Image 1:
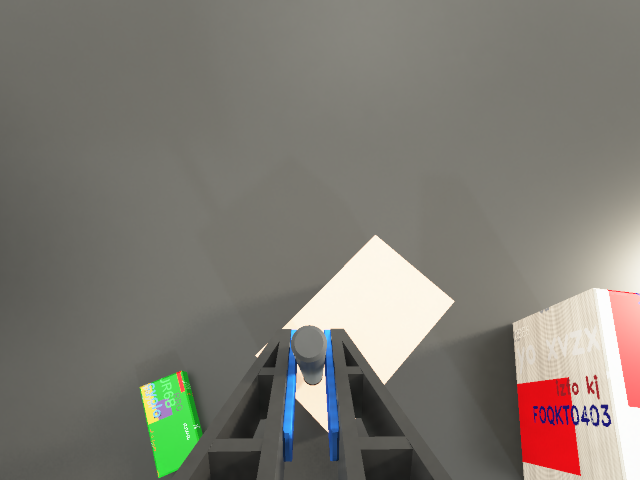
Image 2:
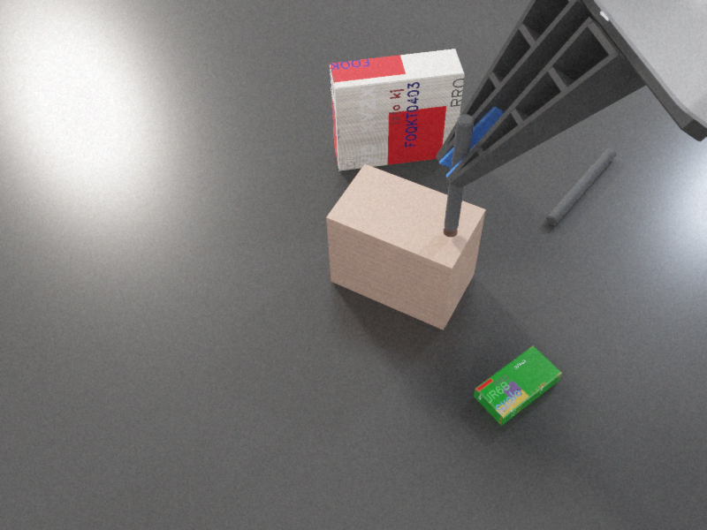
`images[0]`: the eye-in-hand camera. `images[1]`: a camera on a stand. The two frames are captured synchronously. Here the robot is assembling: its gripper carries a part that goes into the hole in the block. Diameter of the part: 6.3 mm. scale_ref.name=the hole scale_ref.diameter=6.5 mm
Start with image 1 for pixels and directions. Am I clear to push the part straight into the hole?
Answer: Yes. It's lined up and straight, so guide it straight in.
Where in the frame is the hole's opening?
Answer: (312, 375)
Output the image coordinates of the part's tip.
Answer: (312, 373)
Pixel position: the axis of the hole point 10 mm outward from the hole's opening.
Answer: (312, 372)
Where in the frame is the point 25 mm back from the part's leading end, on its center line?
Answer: (311, 365)
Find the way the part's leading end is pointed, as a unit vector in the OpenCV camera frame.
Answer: [-0.01, 0.39, 0.92]
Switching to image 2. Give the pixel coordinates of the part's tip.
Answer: (450, 226)
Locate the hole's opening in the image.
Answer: (450, 231)
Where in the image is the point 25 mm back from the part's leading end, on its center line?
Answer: (456, 188)
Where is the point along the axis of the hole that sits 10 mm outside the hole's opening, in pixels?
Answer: (452, 216)
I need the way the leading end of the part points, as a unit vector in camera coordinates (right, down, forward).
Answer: [0.02, 0.58, 0.81]
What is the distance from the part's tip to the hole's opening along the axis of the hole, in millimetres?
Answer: 3.5
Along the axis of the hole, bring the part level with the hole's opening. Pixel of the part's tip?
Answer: (450, 231)
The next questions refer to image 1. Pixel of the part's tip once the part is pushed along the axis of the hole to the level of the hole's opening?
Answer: (312, 374)
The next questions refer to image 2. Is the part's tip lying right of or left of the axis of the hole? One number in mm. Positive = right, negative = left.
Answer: 0.0
